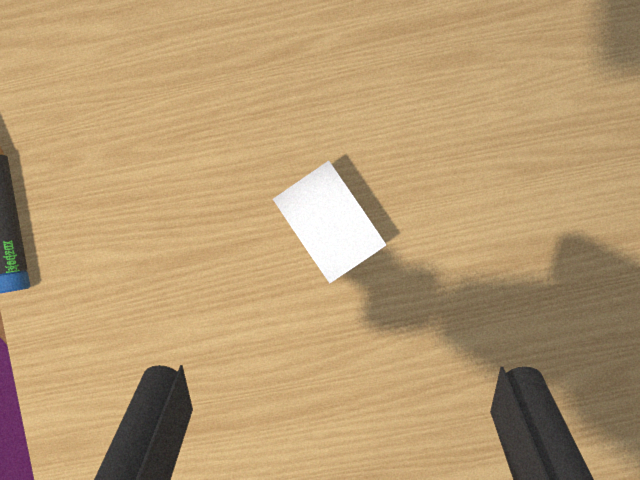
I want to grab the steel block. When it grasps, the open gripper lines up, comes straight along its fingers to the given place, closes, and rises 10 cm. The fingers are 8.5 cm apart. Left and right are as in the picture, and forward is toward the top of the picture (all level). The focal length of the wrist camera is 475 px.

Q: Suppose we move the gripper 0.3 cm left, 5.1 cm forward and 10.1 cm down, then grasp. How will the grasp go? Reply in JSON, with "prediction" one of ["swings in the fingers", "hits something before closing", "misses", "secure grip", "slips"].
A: {"prediction": "secure grip"}

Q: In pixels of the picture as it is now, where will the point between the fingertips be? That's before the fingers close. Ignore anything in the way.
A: (333, 218)

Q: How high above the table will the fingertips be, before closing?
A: 1.3 cm

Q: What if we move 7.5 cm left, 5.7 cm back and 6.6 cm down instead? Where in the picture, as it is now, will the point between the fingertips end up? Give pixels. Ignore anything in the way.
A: (160, 469)
